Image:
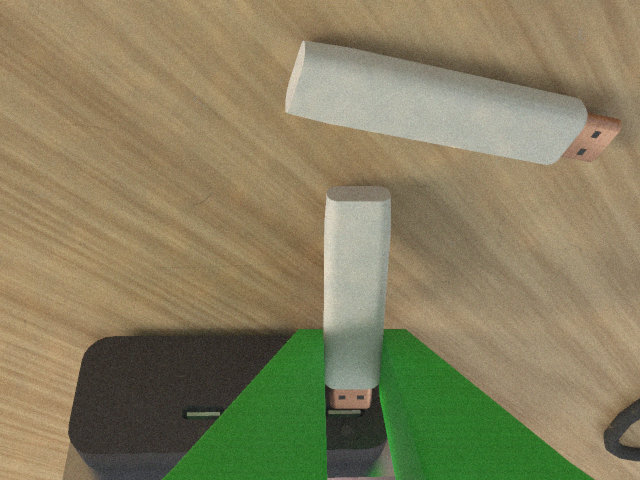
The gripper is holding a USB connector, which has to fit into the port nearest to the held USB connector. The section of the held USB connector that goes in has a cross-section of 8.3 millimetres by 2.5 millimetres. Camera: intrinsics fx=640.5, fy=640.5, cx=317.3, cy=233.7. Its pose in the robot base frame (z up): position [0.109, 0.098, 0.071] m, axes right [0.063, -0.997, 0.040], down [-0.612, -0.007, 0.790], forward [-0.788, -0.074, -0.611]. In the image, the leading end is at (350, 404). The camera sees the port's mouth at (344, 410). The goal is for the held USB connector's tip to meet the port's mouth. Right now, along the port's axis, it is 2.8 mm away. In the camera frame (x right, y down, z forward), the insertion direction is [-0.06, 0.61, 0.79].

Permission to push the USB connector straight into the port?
Not yet. Swing the USB connector's back end 8° right and 19° towards the camera, pivoting on its leading end. Turn it 3° counterclockwise, as seen from its back end. Shift the USB connector 0.001 m left. Then push it straight in.

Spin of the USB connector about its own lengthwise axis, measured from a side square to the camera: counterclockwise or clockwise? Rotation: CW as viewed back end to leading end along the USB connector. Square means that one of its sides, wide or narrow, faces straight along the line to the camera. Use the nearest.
Counterclockwise

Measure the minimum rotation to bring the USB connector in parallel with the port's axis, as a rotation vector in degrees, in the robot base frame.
[0, -20, -3]

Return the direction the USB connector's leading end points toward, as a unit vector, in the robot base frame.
[-0.94, -0.05, 0.34]

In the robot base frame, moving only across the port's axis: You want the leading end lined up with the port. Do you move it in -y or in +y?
+y
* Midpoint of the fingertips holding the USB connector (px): (351, 360)
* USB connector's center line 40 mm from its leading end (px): (357, 237)
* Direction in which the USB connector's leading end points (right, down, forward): [0.00, 0.85, 0.53]
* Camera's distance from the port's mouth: 13.7 cm
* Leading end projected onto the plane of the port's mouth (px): (349, 410)
